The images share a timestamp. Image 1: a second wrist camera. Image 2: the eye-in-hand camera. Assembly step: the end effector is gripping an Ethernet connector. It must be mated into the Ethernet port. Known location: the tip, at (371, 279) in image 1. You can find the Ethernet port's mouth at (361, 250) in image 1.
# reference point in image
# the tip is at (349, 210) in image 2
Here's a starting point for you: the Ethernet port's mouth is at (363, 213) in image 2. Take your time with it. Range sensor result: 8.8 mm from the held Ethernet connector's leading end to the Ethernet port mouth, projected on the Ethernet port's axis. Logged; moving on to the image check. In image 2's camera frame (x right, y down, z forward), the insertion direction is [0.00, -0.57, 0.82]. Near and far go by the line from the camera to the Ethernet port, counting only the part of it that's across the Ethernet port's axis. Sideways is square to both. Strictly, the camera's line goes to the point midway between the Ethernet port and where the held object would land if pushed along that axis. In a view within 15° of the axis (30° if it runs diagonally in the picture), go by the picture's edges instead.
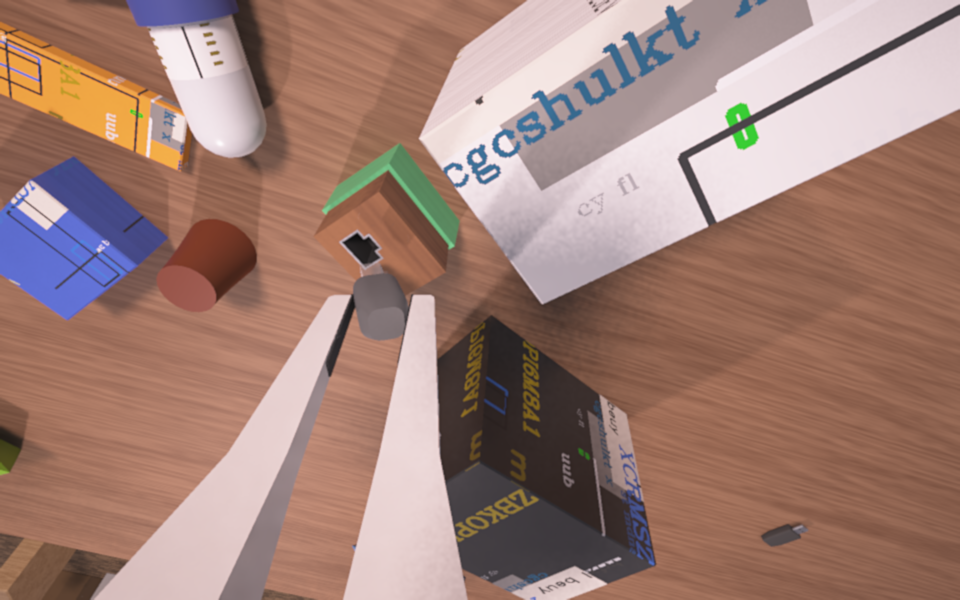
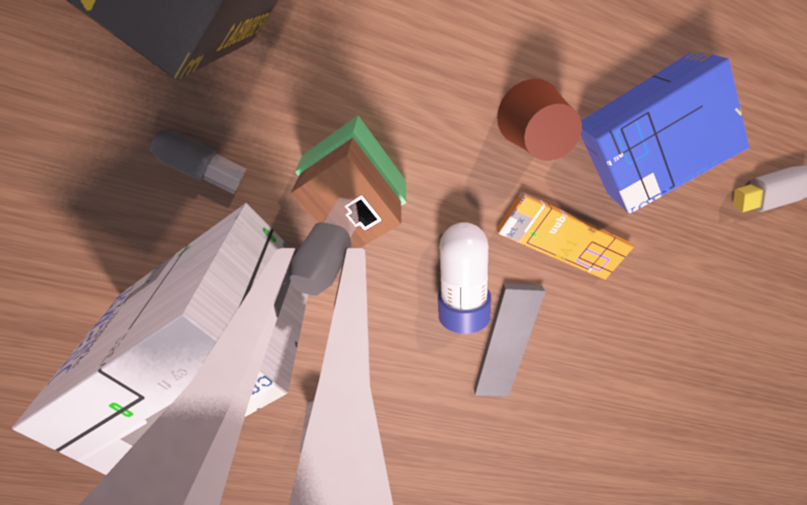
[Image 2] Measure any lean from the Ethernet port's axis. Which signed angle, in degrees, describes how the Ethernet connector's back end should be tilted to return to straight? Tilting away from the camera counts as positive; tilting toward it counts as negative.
-17°

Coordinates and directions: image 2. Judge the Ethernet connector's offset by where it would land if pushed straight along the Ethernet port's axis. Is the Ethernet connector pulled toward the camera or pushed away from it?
pulled

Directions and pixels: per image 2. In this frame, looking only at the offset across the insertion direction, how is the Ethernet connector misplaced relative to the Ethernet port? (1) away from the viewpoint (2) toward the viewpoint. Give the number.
2

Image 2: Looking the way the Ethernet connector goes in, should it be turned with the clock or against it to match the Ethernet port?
Against it

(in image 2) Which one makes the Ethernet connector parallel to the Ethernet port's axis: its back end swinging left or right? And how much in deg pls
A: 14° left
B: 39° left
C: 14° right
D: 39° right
C

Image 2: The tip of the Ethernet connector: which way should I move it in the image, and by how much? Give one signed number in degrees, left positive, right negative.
14°

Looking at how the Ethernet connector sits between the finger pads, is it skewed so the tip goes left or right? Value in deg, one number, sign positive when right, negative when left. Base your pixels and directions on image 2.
+18
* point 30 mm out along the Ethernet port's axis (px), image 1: (341, 299)
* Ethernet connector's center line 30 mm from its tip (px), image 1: (382, 312)
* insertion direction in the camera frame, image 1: [0.00, -0.57, 0.82]
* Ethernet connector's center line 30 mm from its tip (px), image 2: (315, 266)
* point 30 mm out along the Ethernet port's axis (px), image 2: (356, 255)
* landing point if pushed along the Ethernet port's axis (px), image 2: (351, 199)
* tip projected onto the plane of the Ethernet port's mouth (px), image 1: (376, 266)
